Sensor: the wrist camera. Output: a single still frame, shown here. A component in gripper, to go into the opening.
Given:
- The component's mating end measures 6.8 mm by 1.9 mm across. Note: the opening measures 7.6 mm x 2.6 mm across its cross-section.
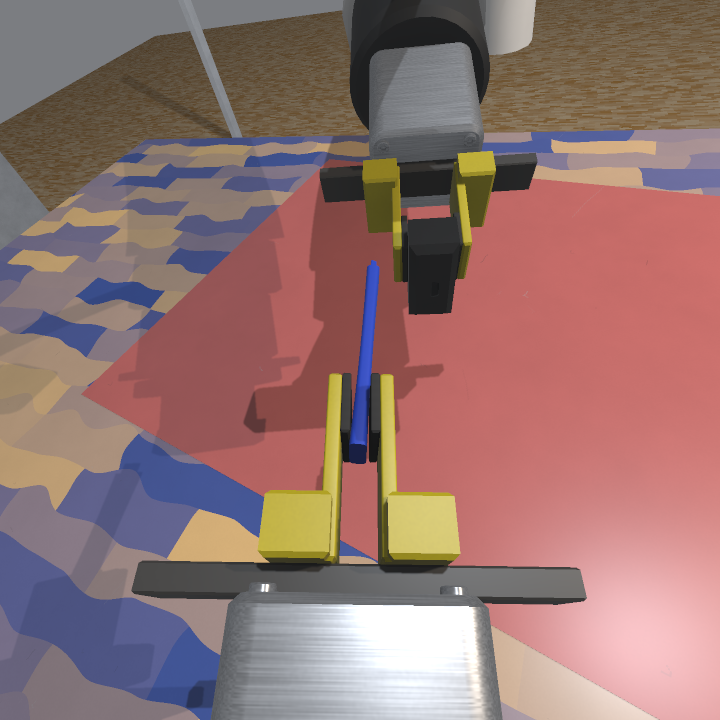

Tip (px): (373, 267)
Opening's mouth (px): (435, 289)
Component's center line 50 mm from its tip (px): (363, 385)
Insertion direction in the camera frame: [0.03, -0.83, 0.55]
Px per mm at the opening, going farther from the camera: 1.9
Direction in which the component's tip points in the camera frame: [0.08, -0.78, 0.62]
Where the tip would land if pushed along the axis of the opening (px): (373, 260)
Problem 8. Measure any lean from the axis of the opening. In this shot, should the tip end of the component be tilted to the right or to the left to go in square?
It should be tilted to the left.
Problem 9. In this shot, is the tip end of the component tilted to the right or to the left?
It's tilted to the right.
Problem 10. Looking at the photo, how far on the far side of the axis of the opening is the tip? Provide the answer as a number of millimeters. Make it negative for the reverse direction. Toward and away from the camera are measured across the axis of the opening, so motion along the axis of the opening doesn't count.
-16.2
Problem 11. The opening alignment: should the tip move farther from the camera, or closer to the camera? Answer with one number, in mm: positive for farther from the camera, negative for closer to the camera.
16.2
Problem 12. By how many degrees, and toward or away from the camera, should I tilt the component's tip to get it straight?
5 degrees, toward the camera.
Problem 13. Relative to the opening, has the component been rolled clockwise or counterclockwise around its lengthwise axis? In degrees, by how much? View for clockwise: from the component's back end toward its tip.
Clockwise, 6°
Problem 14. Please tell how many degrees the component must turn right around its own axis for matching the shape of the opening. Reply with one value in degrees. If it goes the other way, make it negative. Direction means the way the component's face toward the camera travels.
-6
